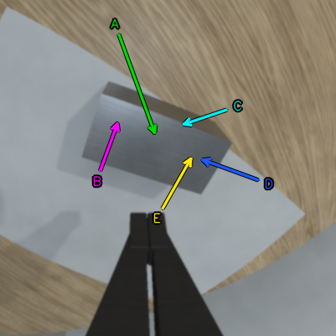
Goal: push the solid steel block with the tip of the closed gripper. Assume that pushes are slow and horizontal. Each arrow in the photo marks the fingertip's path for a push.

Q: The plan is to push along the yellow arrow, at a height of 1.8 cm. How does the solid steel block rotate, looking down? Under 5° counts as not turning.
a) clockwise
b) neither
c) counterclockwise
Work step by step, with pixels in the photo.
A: The push goes from [162, 208] to [190, 158].
In the photo, it goes mostly up.
The center of mass is at [155, 137].
The push's line passes right of the center of mass.
Pushing up, right of the center of mass, turns it counterclockwise.
Answer: c
